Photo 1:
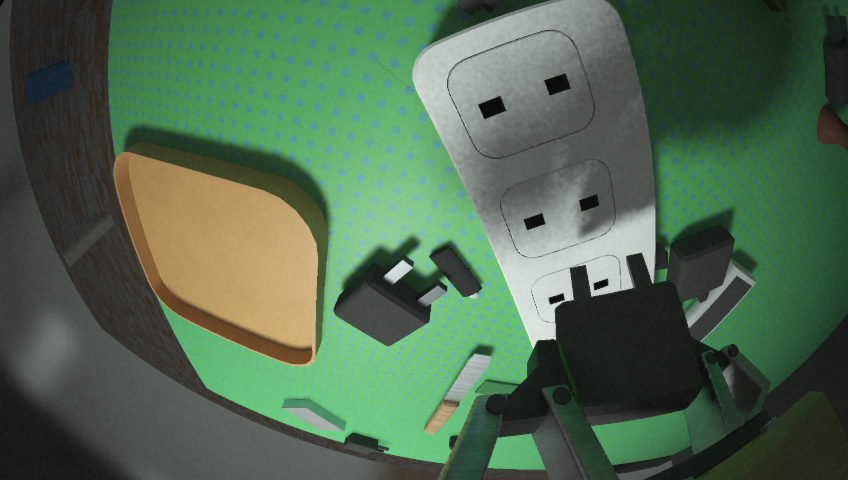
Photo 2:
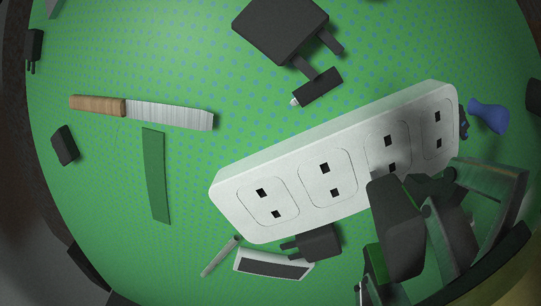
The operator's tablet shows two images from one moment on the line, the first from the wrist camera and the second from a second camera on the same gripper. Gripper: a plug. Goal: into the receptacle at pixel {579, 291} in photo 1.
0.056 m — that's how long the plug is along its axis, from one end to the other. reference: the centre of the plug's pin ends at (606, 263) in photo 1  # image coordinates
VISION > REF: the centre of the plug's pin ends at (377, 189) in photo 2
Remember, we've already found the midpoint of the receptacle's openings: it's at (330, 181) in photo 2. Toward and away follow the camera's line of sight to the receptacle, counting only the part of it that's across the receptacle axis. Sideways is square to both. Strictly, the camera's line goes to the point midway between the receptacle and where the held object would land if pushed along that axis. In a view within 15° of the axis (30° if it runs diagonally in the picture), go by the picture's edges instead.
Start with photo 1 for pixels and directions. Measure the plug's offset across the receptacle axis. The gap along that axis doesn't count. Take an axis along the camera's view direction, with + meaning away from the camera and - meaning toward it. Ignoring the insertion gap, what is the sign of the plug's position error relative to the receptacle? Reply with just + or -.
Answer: -
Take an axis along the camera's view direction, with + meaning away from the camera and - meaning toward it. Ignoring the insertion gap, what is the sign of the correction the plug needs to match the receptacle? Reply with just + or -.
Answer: +
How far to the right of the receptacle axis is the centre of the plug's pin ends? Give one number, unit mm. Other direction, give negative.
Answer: 15.2
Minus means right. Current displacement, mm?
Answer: -15.2 mm
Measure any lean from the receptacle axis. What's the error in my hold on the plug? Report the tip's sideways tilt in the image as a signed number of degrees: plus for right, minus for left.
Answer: 11°
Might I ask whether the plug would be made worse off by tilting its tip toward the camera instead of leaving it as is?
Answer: Yes
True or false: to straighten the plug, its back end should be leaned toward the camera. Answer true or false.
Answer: true
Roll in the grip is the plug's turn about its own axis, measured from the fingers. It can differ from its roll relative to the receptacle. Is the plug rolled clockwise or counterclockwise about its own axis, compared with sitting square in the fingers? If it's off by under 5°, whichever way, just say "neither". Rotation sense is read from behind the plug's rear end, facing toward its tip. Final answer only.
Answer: Counterclockwise
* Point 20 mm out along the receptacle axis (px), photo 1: (590, 325)
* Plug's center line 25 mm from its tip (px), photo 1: (618, 321)
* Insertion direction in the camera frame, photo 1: [0.09, -0.59, 0.80]
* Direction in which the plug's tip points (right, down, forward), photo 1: [0.20, -0.70, 0.69]
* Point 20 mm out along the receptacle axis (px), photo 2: (337, 201)
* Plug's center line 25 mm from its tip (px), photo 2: (389, 213)
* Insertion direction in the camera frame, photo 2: [0.03, -0.46, 0.89]
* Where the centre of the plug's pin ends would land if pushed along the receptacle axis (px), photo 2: (369, 177)
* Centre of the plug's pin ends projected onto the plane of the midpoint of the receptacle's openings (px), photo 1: (594, 241)
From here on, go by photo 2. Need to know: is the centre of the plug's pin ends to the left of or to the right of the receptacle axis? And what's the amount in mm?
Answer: 24.4 mm right
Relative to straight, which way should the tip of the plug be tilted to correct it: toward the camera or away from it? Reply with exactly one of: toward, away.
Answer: toward
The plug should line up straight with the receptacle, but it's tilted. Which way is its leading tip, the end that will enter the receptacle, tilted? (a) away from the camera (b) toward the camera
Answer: a
